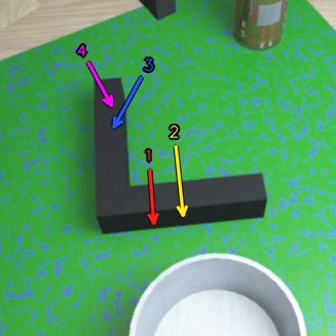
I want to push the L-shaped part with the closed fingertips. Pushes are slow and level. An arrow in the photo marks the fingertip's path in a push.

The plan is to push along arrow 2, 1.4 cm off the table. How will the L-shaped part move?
It slides, and turns clockwise by about 15° (seen from above).
